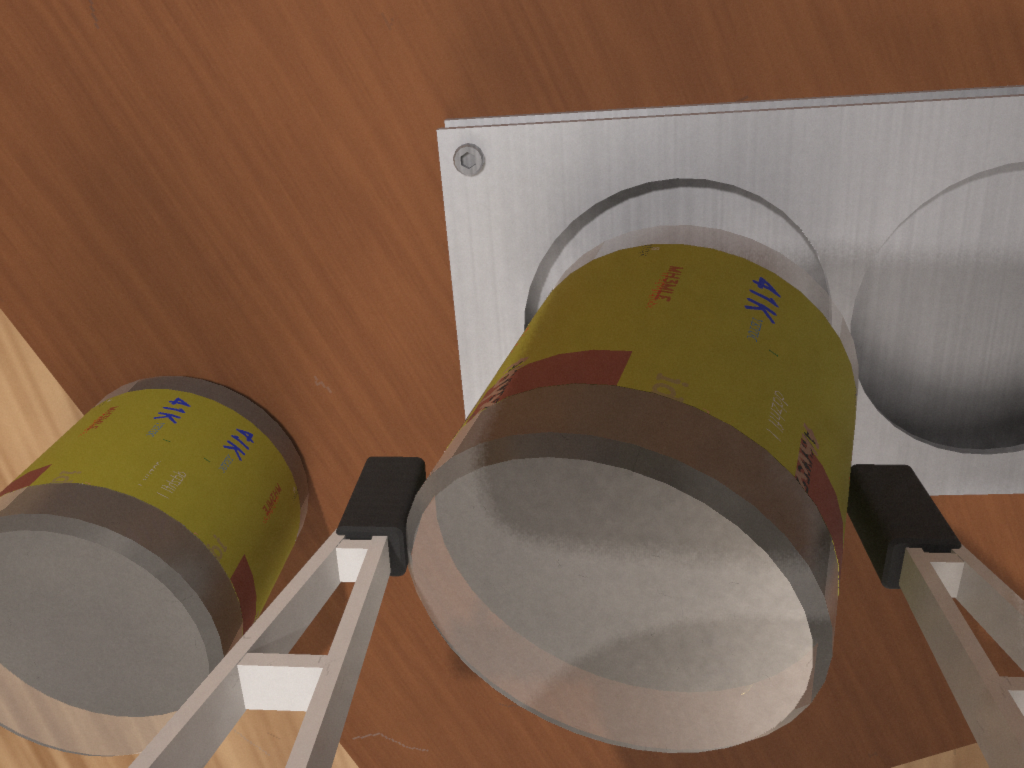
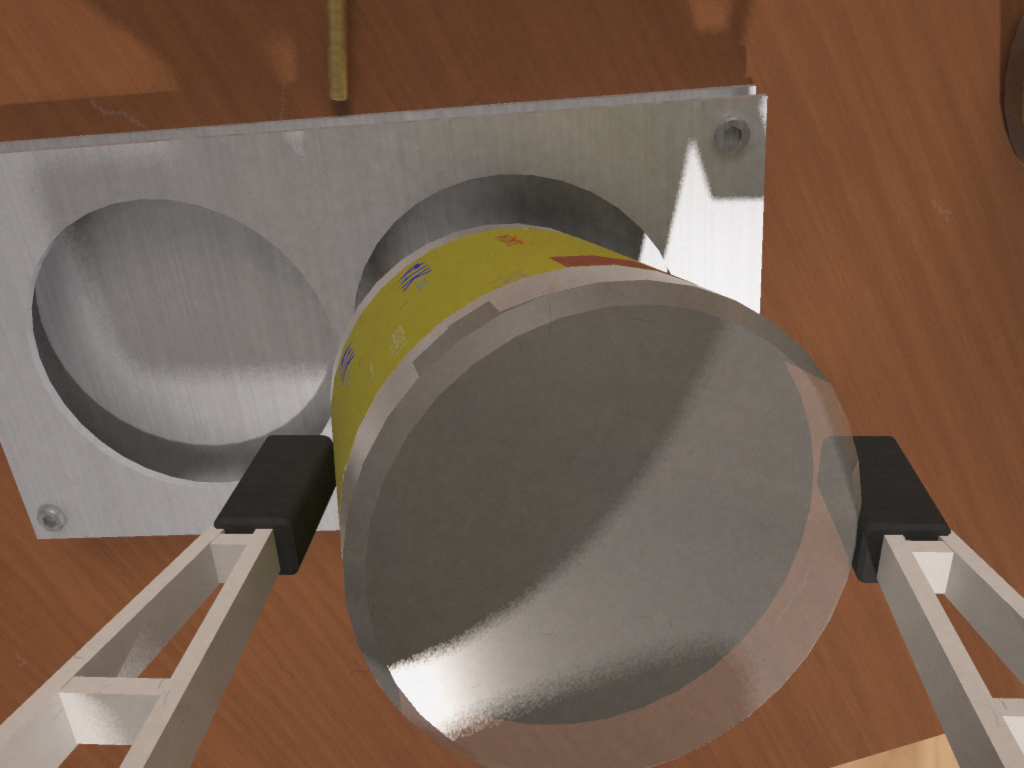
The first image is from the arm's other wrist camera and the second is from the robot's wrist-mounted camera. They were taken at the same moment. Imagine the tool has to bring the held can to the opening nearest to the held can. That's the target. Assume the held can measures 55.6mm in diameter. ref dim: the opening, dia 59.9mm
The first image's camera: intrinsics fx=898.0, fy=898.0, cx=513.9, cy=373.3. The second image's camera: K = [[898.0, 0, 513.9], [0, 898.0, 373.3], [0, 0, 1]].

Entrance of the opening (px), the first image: (675, 330)
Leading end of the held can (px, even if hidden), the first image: (690, 365)
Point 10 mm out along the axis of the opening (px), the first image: (680, 350)
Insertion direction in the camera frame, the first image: [0.07, -0.42, 0.91]
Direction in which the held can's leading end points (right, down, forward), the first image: [0.35, -0.55, 0.76]
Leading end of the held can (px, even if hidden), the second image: (503, 394)
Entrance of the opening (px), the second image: (516, 337)
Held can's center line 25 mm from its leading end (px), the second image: (541, 444)
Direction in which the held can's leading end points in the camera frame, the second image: [-0.22, -0.25, 0.94]
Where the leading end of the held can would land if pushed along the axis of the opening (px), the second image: (512, 344)
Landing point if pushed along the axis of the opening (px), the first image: (679, 323)
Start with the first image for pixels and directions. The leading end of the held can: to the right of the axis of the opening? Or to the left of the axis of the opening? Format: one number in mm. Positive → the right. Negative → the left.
1.0
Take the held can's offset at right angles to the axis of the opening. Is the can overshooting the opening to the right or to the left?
right
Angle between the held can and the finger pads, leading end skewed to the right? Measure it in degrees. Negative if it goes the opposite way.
16.7
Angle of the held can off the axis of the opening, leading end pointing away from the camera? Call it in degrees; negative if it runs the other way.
-5.0
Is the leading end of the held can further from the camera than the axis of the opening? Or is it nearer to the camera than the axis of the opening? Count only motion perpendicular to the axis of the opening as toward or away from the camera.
Nearer
